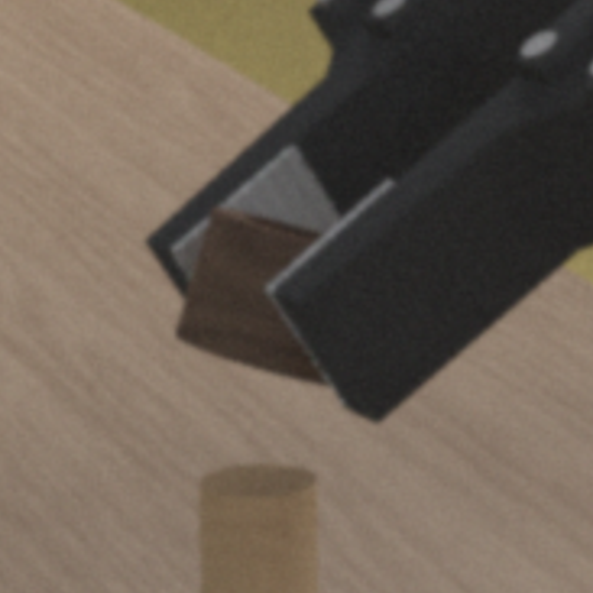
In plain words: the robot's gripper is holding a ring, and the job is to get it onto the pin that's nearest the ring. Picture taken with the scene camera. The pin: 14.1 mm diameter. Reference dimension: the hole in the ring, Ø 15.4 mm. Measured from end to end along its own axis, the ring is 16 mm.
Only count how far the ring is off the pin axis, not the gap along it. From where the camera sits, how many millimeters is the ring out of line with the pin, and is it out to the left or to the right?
1.2 mm, to the right

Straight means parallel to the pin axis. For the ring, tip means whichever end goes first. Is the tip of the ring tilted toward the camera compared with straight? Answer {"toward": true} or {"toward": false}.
{"toward": true}

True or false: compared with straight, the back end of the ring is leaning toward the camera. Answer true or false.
false

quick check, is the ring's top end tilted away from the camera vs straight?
yes

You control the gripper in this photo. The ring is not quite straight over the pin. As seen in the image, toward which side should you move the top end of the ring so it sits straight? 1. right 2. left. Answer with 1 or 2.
2

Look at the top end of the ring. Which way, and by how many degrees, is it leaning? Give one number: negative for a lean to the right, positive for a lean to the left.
-18°
